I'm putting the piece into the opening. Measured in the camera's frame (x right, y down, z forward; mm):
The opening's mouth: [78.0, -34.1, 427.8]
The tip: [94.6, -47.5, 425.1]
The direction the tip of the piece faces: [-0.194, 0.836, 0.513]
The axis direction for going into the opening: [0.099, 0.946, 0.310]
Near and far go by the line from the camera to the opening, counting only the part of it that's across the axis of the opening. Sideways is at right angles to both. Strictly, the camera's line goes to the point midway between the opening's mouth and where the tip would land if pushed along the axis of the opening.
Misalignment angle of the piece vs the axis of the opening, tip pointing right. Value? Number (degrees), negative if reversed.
-19
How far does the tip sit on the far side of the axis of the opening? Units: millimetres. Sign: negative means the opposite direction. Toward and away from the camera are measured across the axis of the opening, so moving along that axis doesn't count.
4.9
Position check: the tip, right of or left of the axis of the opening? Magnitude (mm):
Right, 17.3 mm
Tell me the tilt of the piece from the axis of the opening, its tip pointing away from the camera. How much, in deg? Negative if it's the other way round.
10
